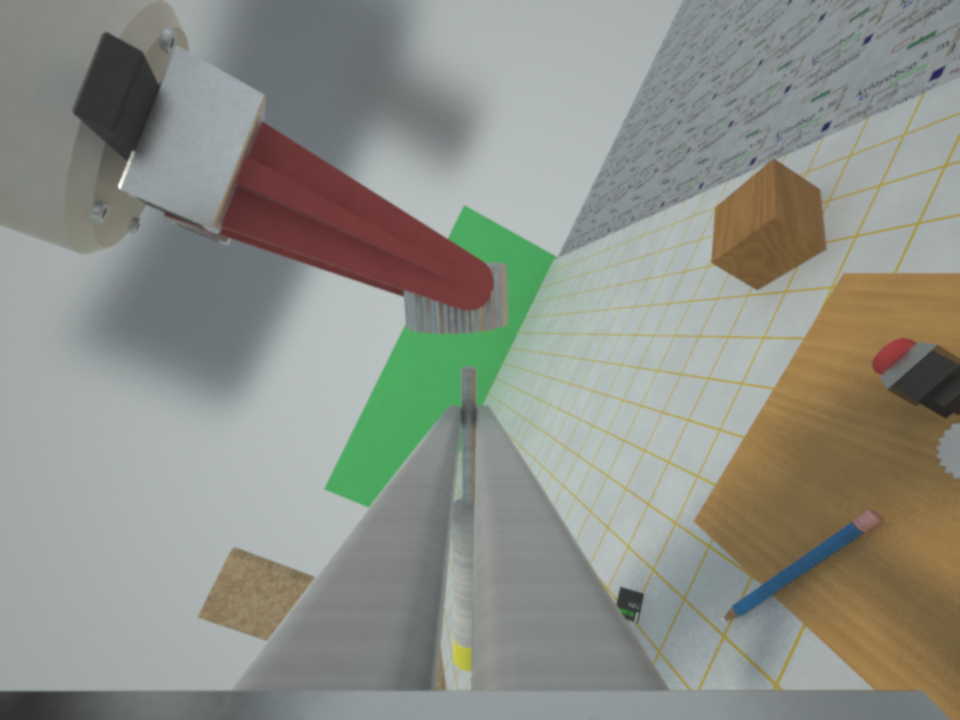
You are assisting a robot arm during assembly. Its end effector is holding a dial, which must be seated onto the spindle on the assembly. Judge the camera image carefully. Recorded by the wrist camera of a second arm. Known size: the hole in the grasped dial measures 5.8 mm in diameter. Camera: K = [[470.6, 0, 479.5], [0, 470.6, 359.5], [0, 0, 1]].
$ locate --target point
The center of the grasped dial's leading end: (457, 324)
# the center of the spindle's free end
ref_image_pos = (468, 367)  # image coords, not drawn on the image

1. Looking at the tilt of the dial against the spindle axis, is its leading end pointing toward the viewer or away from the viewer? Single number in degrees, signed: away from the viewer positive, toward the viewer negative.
3
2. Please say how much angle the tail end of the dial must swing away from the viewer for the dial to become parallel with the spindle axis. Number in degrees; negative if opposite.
3
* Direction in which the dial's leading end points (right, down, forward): [0.03, 0.97, 0.26]
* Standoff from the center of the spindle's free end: 0.0158 m
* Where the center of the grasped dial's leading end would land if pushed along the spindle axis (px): (457, 368)
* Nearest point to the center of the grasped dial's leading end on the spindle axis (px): (468, 323)
